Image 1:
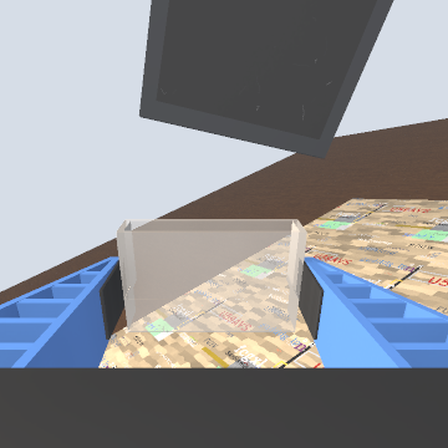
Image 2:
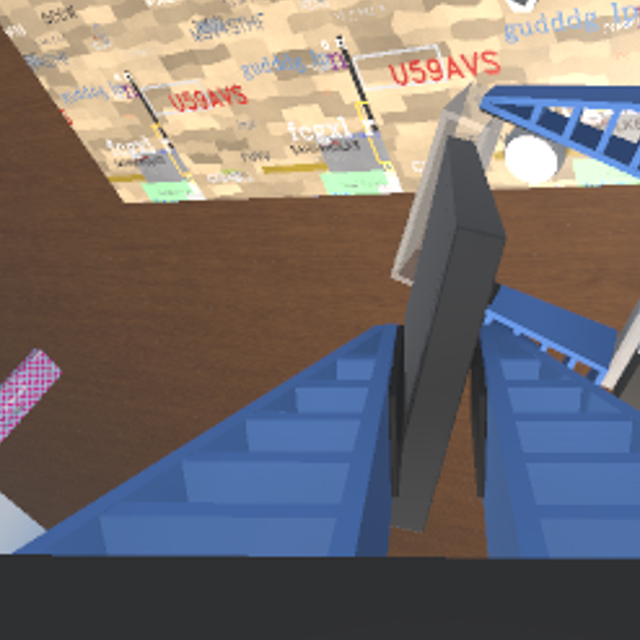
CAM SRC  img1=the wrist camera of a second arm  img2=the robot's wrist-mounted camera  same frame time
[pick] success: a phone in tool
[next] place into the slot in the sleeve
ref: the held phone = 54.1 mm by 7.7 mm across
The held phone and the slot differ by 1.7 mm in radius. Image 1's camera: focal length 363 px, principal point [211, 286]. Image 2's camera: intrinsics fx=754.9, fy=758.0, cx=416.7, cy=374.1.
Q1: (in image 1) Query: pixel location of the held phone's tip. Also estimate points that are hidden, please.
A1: [234, 135]

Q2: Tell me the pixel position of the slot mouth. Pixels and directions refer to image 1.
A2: [211, 225]

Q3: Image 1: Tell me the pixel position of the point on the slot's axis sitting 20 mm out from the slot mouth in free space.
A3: [211, 164]

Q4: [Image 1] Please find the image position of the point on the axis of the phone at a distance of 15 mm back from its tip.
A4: [250, 77]

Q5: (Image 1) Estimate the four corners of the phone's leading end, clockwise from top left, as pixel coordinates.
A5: [141, 109], [316, 150], [324, 159], [138, 117]

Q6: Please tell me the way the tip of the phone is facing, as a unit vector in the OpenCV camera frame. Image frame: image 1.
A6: [-0.23, 0.76, 0.61]

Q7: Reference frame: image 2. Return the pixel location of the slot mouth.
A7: [436, 208]

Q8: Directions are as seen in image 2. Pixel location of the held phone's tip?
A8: [438, 232]

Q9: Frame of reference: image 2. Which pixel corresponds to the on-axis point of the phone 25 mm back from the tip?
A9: [438, 255]

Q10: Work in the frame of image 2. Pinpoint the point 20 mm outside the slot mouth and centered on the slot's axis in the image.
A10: [418, 231]

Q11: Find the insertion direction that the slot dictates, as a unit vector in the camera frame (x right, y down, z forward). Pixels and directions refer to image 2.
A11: [0.29, -0.53, 0.80]

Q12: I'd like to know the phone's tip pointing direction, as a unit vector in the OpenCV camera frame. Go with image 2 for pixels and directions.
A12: [0.02, -0.41, 0.91]

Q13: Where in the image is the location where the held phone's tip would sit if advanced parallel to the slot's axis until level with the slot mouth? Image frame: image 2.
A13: [462, 198]

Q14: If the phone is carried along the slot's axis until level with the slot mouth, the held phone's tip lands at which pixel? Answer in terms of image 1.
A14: [232, 232]

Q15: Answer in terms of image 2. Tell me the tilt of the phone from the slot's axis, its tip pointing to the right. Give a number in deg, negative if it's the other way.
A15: -15.3

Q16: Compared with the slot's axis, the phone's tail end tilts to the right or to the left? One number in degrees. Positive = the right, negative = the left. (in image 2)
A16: +15.3

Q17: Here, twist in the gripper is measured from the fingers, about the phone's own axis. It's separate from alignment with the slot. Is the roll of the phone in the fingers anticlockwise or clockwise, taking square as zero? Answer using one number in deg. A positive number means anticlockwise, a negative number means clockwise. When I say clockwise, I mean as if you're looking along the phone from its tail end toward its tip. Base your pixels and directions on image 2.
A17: -13.6

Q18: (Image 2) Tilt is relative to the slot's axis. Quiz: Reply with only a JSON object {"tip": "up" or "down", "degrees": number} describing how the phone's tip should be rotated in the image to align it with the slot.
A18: {"tip": "up", "degrees": 9.4}

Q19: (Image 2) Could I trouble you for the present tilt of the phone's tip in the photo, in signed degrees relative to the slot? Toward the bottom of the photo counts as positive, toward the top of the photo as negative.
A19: +9.4°

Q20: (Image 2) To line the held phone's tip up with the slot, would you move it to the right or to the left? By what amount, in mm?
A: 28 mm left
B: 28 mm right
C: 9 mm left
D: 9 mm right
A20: C

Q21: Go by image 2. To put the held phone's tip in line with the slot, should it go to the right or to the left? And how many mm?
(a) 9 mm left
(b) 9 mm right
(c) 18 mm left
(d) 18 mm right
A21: a

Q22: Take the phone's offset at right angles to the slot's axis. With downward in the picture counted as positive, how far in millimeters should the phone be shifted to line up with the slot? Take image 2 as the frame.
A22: +4 mm

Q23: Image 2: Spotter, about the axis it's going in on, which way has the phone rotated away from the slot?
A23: Counterclockwise

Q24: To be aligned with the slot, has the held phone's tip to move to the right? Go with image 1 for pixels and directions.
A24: No
